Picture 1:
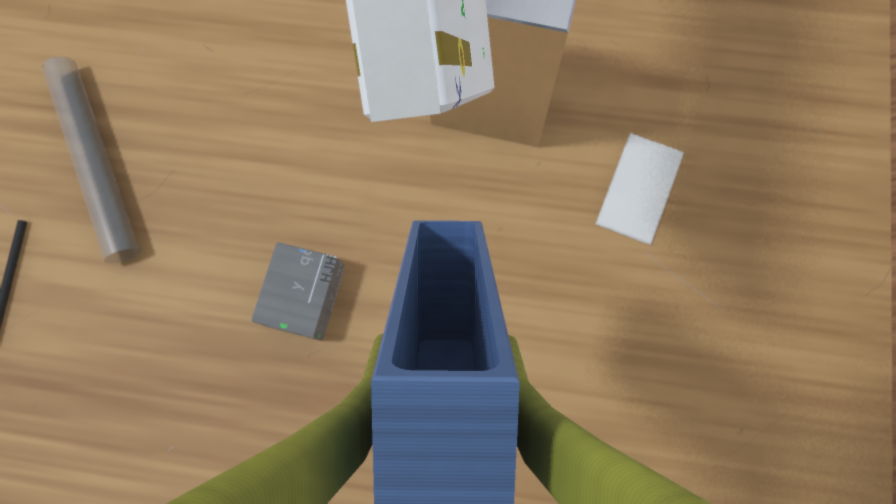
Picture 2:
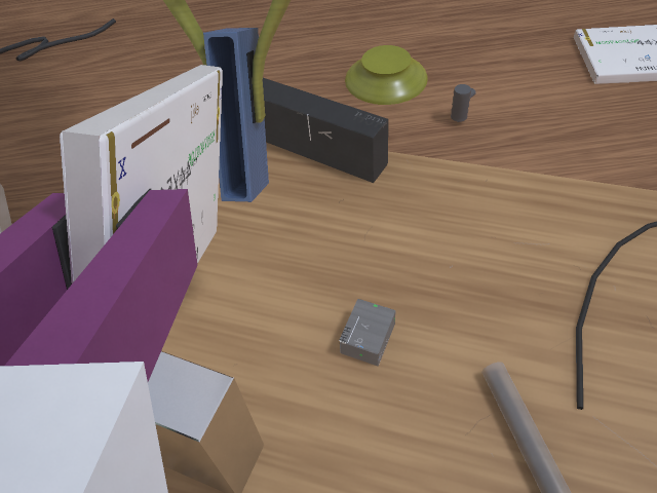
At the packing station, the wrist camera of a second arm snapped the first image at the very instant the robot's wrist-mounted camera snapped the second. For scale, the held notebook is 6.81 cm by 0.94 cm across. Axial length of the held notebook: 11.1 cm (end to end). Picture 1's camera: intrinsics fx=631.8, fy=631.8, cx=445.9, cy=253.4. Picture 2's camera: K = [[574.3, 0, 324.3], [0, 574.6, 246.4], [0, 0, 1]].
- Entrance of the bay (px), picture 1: (446, 270)
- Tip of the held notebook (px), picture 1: (450, 102)
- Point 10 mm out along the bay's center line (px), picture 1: (447, 206)
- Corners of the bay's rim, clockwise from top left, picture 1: (419, 221), (474, 222), (501, 371), (389, 370)
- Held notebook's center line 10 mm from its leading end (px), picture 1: (441, 34)
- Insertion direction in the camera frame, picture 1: [-0.01, 0.96, 0.26]
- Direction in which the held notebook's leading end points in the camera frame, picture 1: [0.13, 0.96, 0.26]
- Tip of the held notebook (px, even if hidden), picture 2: (208, 153)
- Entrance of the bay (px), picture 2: (228, 122)
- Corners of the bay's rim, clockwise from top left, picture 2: (207, 36), (233, 36), (247, 198), (224, 198)
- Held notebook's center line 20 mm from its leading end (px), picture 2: (195, 168)
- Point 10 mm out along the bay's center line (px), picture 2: (220, 127)
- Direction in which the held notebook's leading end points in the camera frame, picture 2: [0.06, -0.41, 0.91]
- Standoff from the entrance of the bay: 25 mm
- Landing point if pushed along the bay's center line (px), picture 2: (229, 139)
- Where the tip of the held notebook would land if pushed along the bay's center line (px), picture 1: (448, 257)

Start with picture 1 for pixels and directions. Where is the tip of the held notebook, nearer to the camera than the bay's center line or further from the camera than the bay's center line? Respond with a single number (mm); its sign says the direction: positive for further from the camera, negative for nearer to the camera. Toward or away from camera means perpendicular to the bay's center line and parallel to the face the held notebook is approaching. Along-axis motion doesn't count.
7

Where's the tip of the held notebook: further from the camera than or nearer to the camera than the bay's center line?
Further

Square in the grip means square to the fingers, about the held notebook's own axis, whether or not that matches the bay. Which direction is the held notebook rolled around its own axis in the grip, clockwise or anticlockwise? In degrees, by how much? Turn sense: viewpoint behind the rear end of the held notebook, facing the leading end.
8.0° clockwise

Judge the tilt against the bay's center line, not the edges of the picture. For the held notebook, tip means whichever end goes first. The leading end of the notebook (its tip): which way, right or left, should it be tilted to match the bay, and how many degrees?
Left, 7.8°

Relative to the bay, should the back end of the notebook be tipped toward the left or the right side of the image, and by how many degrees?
Toward the right side, 7.8 degrees

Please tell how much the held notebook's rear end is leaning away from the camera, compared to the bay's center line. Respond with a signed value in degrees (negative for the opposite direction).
0.1

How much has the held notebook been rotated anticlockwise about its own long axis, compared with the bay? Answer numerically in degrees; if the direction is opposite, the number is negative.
-8.0

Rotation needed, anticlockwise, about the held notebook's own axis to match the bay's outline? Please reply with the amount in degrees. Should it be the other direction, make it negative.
8.0

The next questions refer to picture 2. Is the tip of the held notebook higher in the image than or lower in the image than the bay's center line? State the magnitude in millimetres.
7 mm lower
